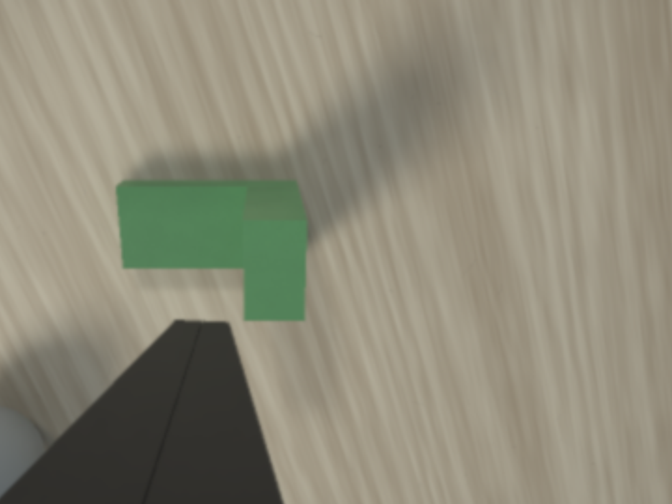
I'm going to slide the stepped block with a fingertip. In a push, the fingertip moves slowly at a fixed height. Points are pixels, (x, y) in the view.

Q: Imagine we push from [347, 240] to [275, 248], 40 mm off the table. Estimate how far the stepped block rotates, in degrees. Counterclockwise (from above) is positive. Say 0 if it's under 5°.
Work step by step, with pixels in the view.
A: In the view, it goes mostly left.
The center of mass is at [241, 235]. Projected to the push's height, it's at [239, 249].
The push's line passes through the center of mass.
Pushing left, through the center of mass, slides it with almost no turn.
Answer: 0
